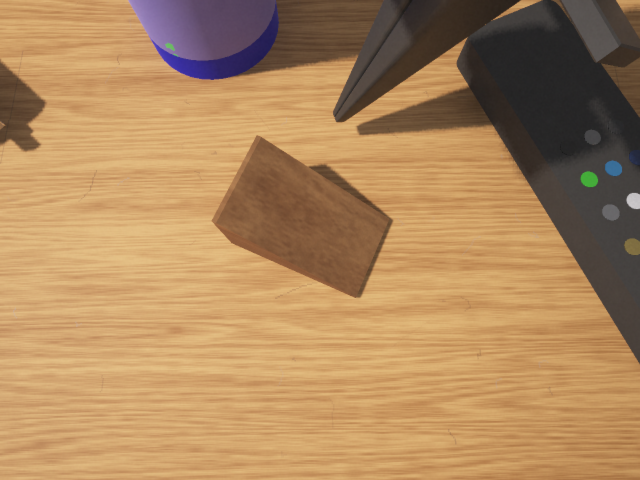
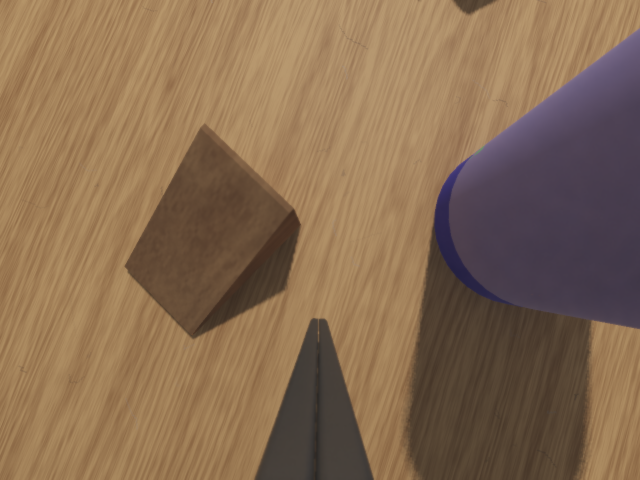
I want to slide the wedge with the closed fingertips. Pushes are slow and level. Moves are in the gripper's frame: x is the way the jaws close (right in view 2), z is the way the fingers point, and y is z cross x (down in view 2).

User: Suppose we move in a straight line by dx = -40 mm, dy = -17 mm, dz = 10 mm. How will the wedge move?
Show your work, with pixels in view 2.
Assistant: The push goes from [318, 322] to [211, 265].
In view 2, it goes mostly left.
The center of mass is at [221, 226].
The push's line passes below the center of mass.
Pushing left, below the center of mass, turns it clockwise.
Answer: It slides, and turns clockwise by about 20° (seen from above).
